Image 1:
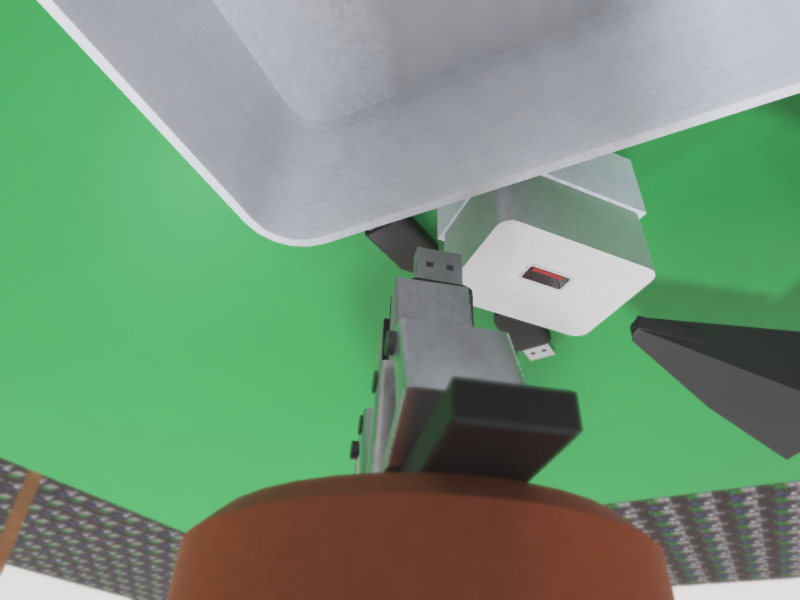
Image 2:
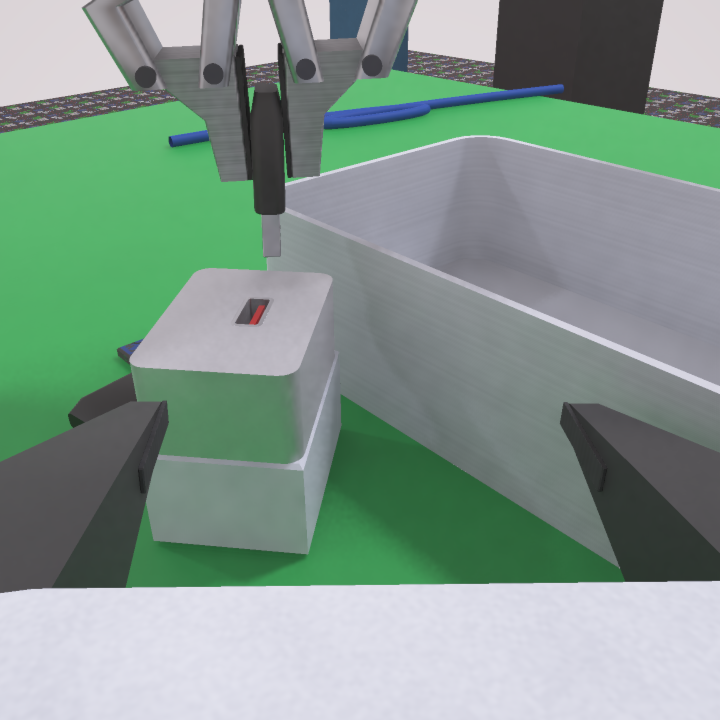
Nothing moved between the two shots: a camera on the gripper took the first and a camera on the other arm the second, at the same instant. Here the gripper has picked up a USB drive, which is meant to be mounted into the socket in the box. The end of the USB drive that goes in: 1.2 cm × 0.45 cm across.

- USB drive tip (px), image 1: (437, 255)
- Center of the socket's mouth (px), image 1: (545, 277)
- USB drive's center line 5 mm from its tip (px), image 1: (437, 269)
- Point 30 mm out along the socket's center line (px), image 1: (559, 371)
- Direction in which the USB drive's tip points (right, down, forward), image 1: [0.05, -0.77, 0.64]
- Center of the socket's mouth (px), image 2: (252, 311)
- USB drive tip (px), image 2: (272, 248)
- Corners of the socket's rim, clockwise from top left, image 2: (248, 298), (270, 299), (257, 325), (234, 323)
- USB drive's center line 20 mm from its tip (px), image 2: (269, 173)
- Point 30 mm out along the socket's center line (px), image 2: (241, 182)
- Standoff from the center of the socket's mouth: 2.1 mm
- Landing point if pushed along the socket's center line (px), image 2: (272, 256)
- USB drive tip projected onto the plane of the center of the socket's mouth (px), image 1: (437, 249)
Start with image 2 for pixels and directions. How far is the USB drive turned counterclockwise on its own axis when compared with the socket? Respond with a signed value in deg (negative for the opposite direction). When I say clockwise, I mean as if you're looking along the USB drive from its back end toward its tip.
12
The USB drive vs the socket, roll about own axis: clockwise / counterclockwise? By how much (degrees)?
12° counterclockwise
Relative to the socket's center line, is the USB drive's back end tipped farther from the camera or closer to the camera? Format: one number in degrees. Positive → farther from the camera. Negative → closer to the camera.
1
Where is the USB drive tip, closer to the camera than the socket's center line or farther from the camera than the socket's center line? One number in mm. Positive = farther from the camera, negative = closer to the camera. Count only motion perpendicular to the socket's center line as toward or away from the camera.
31.5
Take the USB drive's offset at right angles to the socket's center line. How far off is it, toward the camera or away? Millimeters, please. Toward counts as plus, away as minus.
-31.5 mm
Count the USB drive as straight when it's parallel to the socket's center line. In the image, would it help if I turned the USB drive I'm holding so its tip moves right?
Yes
